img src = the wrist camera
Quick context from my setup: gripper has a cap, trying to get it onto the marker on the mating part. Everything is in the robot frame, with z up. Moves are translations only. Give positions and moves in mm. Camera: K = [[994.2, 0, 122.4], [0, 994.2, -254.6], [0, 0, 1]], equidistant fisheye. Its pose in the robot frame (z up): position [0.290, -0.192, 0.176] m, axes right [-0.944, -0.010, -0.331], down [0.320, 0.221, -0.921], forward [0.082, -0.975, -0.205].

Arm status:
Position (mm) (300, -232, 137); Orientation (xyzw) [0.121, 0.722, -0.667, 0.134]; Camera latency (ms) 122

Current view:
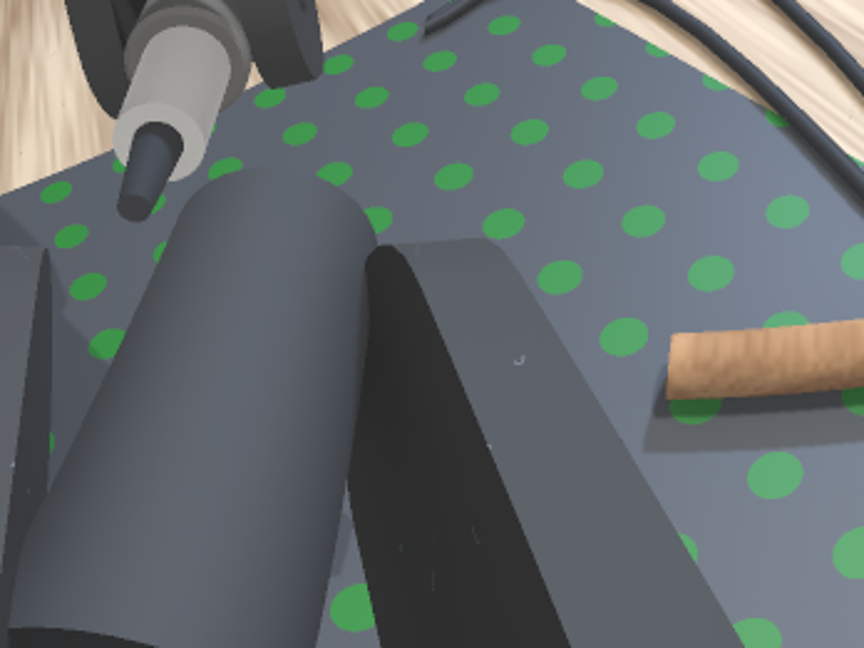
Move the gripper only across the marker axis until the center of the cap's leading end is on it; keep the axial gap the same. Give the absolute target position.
(313, -234, 134)
